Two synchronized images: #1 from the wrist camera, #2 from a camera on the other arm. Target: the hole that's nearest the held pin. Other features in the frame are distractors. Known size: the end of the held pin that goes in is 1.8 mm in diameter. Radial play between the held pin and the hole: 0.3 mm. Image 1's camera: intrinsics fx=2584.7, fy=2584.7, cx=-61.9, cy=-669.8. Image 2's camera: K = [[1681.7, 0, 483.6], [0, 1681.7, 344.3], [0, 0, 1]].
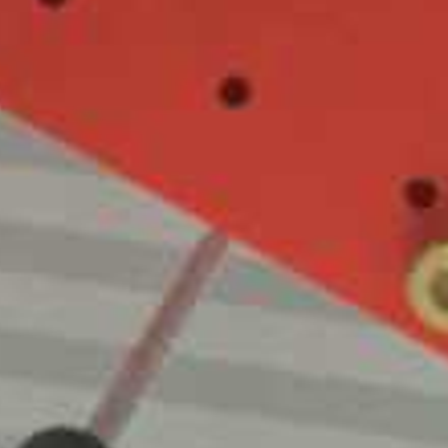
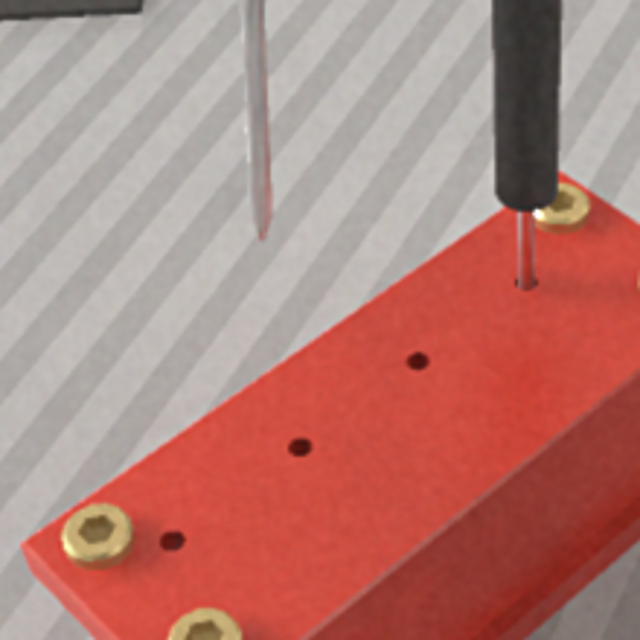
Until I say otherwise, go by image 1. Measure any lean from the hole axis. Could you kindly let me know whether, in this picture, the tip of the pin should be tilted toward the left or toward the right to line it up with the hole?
The tip should be tilted toward the left.
